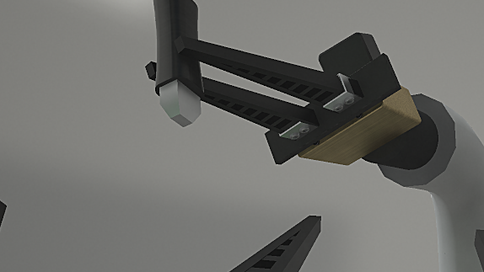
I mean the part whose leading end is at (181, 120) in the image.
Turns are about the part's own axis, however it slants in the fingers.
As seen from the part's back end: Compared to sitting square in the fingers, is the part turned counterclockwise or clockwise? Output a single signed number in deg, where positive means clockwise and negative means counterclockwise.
-13
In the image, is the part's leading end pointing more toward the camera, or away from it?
toward
